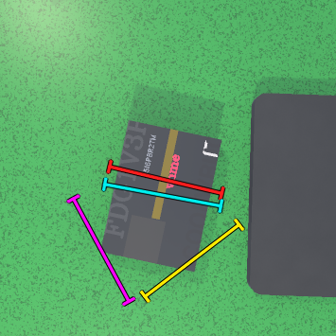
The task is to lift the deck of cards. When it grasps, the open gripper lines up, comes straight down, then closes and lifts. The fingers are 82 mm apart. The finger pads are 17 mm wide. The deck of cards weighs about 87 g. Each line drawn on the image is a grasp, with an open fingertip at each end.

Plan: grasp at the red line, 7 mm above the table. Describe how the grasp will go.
It's held firmly, and lifts cleanly.
